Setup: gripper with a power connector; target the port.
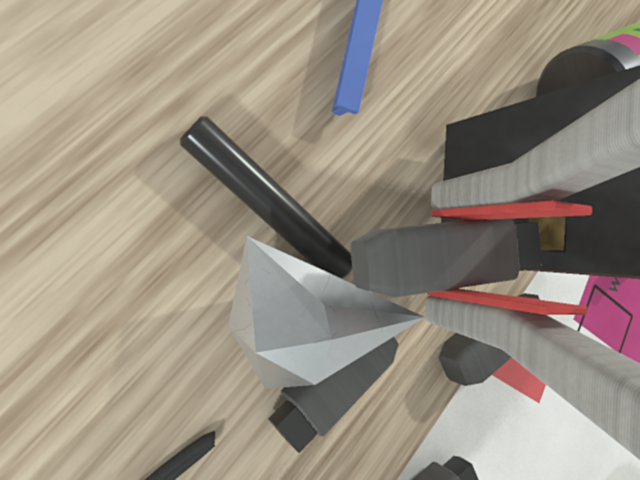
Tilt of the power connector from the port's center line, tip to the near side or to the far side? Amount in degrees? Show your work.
If it were straight, the power connector would be seen about 41° from end-on
It's seen about 52° from end-on
Its back end leans 52 - 41 = 11° to the far side, so its tip points to the near side
=> 11° to the near side

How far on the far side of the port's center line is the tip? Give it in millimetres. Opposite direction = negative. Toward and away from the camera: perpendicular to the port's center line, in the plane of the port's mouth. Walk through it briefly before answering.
Tip at (526, 244), port at (546, 227)
Gap along the axis ≈ 8.5 mm
Pushed straight in, it lands at (548, 246)
Its miss has a component of 4.3 px to the near side
Scale that way ≈ 3.07 px/mm
Offset = 4.3 / 3.07 = 1.4 mm
=> -1.4

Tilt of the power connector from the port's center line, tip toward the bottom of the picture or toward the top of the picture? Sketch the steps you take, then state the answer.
Tip at (526, 244)
30 mm back along its center line: (426, 257)
If it were straight, that would be at (439, 237)
The difference has a component of 21.9 px toward the bottom of the picture
At about 4.01 px/mm, that's 21.9 / 4.01 = 5.5 mm
Its back end leans asin(5.5 / 30) = 11° that way, so its tip points toward the top of the picture
=> up

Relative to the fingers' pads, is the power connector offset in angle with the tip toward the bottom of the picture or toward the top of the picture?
up

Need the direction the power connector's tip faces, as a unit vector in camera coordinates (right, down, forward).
[0.96, -0.10, 0.27]

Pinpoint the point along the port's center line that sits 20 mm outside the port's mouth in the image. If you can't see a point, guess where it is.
(493, 221)

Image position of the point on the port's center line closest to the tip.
(524, 224)
